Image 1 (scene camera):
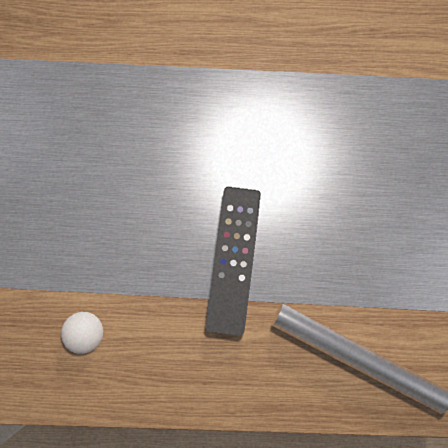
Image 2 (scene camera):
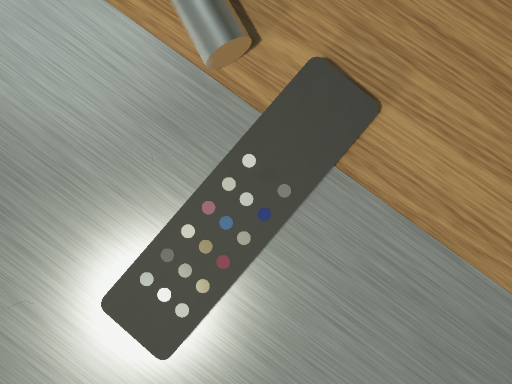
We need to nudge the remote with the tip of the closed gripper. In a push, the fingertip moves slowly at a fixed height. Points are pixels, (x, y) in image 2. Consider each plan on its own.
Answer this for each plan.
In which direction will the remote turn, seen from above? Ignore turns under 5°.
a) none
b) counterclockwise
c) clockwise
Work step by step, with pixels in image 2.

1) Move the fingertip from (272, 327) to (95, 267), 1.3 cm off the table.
Center of mass: (242, 205)
Looking along the push, its line passes 5.5 cm left of the center of mass.
Pushing on the left turns it clockwise.
Answer: c

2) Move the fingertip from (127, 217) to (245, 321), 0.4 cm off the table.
Center of mass: (242, 205)
Looking along the push, its line passes 4.6 cm right of the center of mass.
Pushing on the right turns it counterclockwise.
Answer: b

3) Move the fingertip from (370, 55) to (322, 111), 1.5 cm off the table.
Center of mass: (242, 205)
The line of the push goes through the center of mass.
That leaves almost no lever to turn it.
Answer: a
